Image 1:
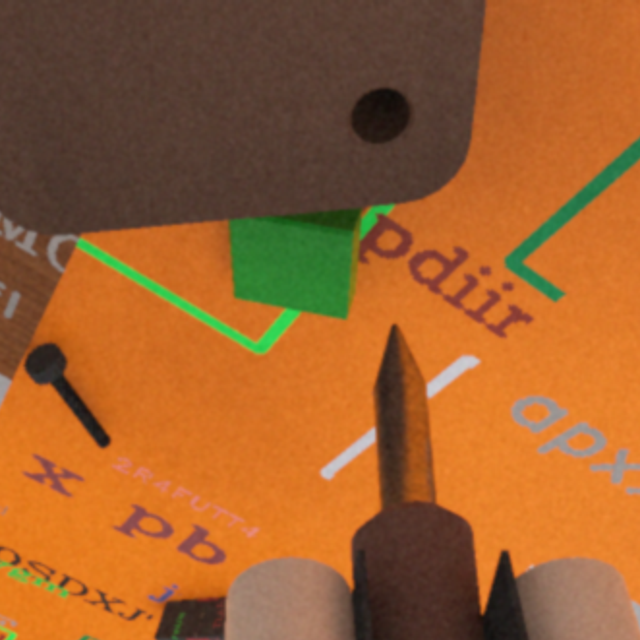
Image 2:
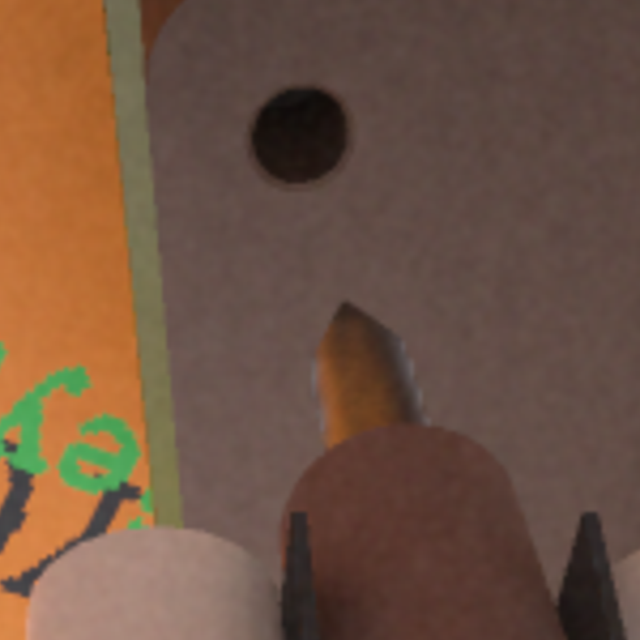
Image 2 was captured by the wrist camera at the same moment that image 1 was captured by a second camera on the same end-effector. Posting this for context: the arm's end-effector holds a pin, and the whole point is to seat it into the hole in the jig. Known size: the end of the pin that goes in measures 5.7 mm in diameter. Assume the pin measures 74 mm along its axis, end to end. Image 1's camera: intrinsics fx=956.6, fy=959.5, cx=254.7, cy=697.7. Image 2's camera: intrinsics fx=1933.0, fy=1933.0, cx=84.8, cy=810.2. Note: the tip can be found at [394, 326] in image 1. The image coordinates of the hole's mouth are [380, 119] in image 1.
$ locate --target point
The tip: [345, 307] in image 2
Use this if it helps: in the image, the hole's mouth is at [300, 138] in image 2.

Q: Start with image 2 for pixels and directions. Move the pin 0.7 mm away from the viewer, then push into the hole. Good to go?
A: Yes. It's already straight, so go ahead.
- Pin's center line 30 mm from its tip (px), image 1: [413, 571]
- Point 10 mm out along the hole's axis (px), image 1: [385, 180]
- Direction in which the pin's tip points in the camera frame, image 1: [-0.01, -0.93, 0.37]
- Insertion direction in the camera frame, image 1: [0.00, -0.93, 0.38]
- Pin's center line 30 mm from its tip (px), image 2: [407, 567]
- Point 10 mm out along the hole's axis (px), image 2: [313, 189]
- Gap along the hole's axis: 31.0 mm
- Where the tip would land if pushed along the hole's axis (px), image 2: [302, 128]
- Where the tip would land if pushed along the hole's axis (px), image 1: [379, 125]
